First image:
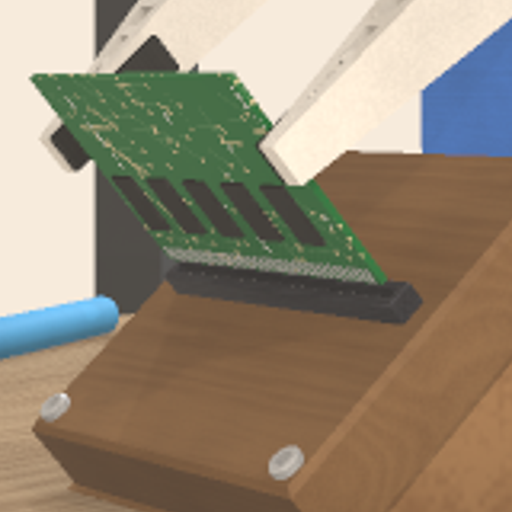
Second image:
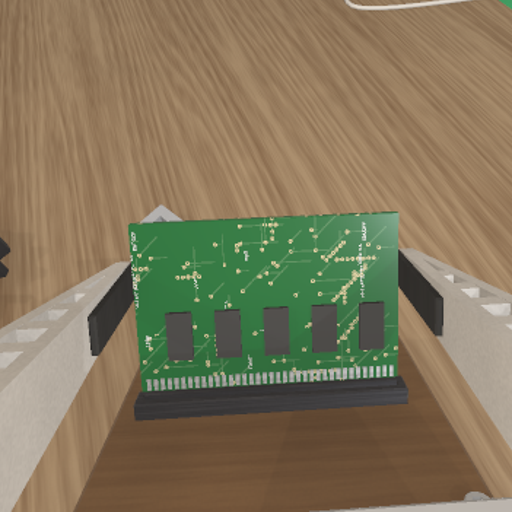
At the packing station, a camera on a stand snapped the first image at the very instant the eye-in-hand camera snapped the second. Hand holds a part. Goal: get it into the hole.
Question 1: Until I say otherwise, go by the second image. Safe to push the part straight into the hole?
Yes. It's lined up and straight, so push it straight in.
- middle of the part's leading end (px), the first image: [272, 269]
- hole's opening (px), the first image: [277, 278]
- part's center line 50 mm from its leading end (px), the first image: [126, 78]
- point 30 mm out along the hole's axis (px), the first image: [191, 166]
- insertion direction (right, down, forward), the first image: [0.57, 0.77, 0.29]
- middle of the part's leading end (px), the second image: [271, 382]
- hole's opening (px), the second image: [272, 389]
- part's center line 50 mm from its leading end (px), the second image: [264, 221]
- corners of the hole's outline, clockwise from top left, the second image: [148, 394], [393, 379], [395, 384], [146, 399]
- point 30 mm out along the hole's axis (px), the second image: [268, 295]
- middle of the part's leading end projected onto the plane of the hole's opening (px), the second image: [271, 390]
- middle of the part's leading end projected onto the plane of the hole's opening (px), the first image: [278, 277]
